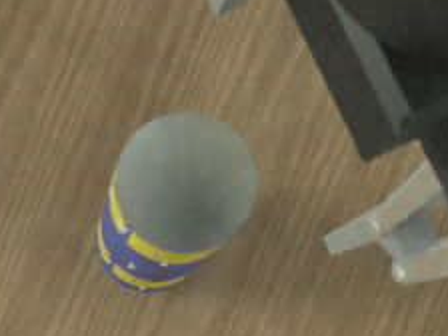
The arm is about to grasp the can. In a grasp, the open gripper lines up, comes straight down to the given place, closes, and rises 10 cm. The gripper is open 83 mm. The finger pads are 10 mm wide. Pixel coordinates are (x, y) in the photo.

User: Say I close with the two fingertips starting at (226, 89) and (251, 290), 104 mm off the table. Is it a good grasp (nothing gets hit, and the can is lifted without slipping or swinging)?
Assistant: No.
